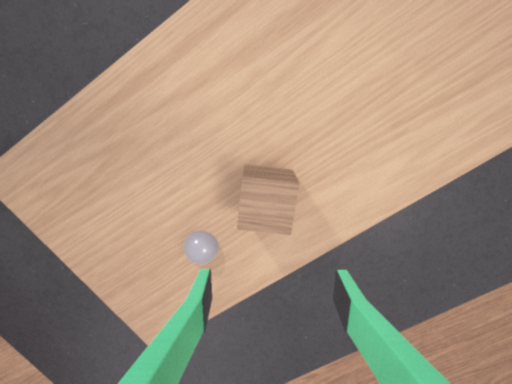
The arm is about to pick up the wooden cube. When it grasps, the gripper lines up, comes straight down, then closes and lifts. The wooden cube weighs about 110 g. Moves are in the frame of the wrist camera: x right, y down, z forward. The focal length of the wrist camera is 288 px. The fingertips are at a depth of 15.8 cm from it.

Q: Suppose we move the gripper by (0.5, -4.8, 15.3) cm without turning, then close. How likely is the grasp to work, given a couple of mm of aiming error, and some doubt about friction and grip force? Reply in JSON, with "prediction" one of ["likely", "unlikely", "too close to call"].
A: {"prediction": "likely"}
